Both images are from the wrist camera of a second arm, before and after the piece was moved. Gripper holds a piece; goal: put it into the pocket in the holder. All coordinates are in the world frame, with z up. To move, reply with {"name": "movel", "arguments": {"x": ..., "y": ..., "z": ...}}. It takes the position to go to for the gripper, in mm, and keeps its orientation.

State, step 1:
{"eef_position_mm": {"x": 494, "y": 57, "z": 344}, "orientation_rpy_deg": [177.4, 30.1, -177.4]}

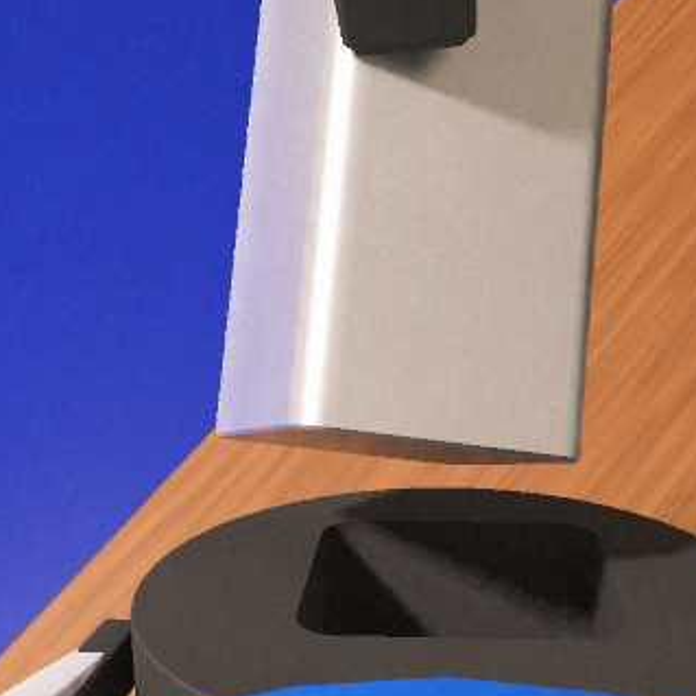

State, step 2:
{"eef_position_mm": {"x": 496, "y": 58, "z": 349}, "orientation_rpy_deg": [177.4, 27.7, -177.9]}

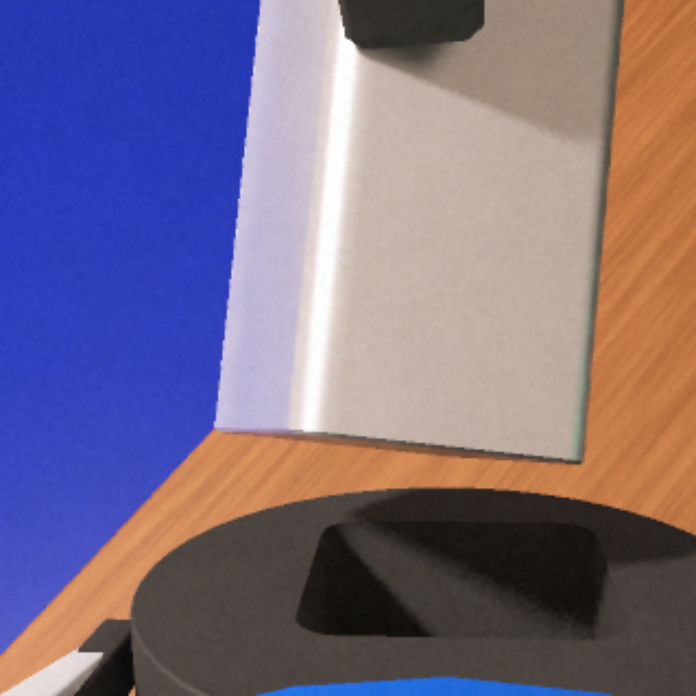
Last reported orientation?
[177.4, 27.7, -177.9]
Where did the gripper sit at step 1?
{"x": 494, "y": 57, "z": 344}
